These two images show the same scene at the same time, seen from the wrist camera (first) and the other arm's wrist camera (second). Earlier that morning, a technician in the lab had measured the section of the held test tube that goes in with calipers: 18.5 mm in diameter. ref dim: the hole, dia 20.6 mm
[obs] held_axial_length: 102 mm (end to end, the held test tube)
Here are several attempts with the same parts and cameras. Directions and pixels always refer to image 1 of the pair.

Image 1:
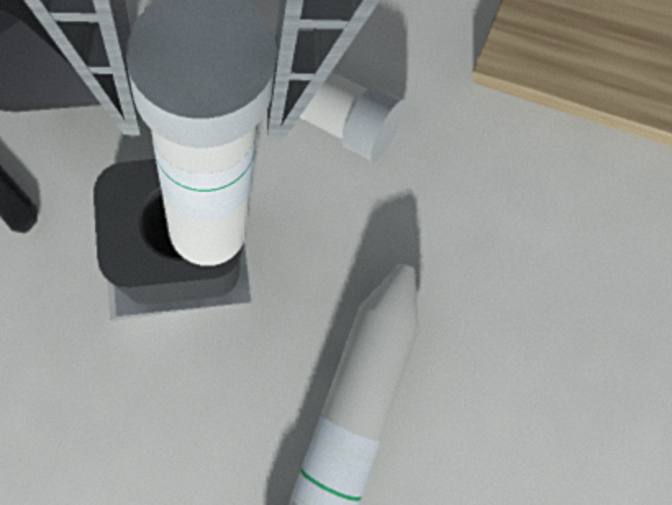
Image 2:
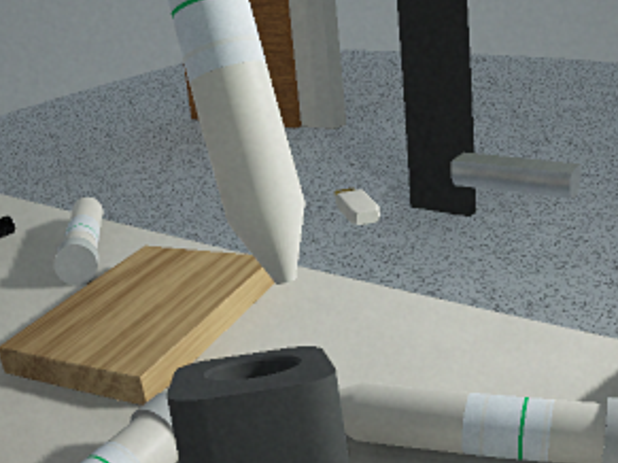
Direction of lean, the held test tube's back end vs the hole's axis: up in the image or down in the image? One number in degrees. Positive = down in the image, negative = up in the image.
-8
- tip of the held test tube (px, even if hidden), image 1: [208, 246]
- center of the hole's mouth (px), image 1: [178, 220]
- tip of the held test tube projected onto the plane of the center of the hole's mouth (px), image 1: [209, 255]
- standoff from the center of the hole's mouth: 17.1 mm

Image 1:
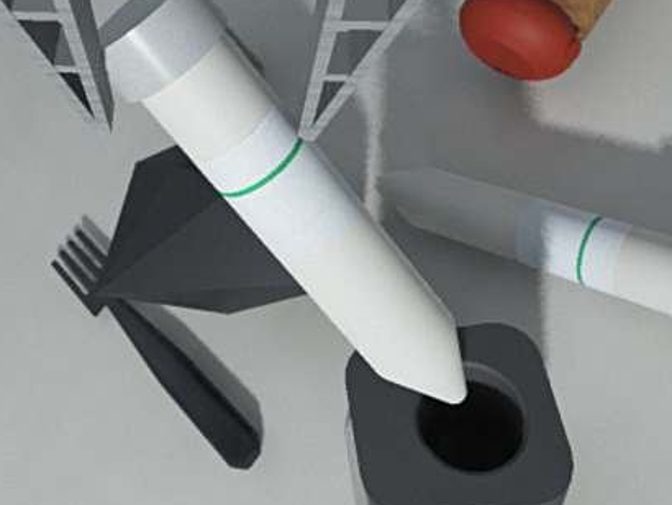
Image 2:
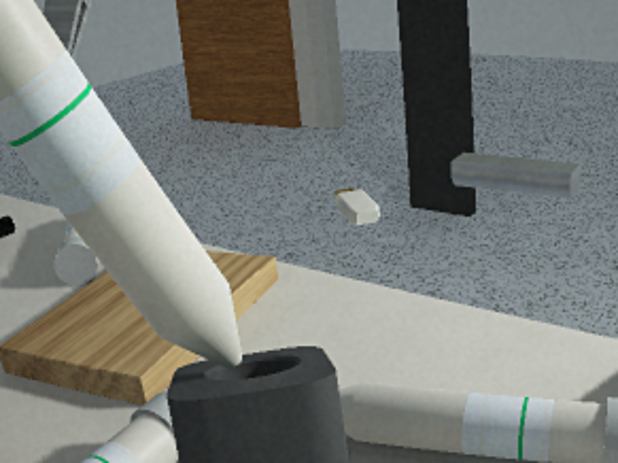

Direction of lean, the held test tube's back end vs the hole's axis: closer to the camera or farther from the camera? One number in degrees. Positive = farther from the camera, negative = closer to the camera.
+21
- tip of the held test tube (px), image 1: [456, 393]
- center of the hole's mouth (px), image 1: [469, 416]
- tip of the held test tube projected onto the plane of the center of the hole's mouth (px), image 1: [456, 397]
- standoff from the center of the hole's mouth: 2.4 mm

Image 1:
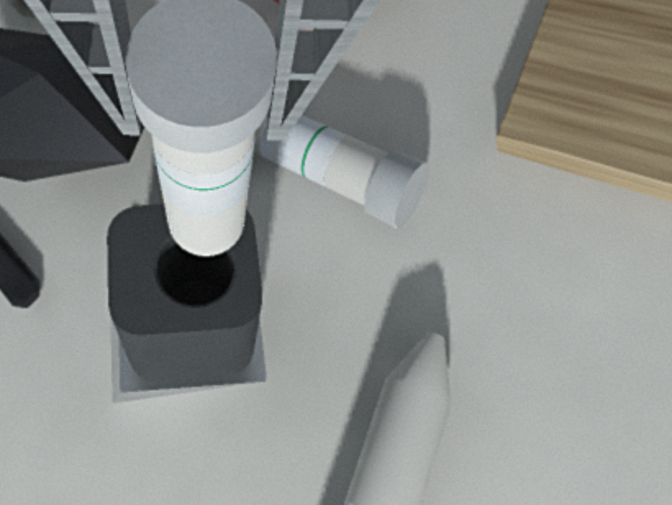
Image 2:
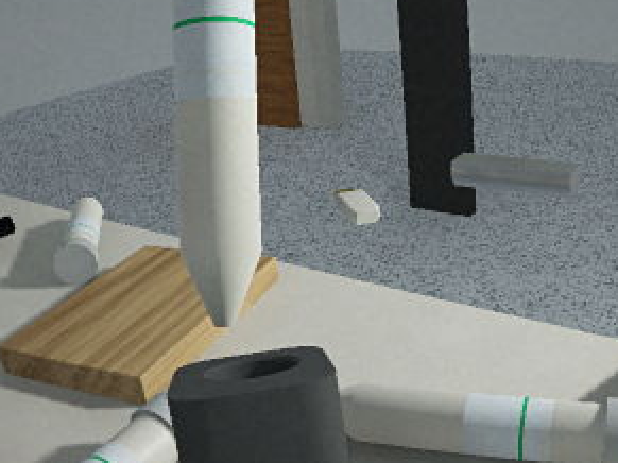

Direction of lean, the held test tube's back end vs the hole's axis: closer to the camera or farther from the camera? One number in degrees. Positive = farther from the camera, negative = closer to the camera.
-6
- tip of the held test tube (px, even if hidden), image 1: [206, 235]
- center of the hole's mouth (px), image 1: [195, 266]
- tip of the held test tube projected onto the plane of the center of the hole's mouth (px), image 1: [207, 247]
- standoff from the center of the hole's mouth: 9.7 mm
